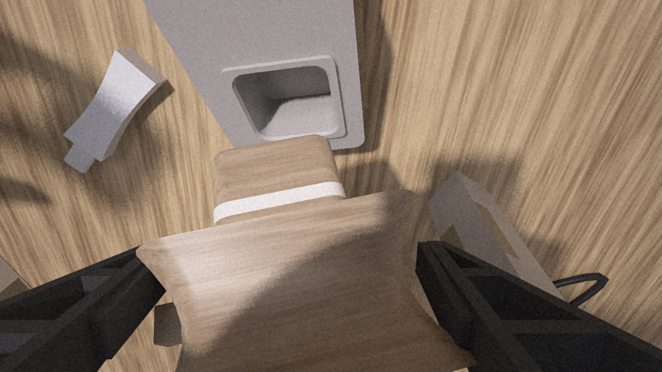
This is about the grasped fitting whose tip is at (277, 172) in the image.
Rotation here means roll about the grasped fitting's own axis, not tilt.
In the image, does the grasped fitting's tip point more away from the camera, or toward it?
Away
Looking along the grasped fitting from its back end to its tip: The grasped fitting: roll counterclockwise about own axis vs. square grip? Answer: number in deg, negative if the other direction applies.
0
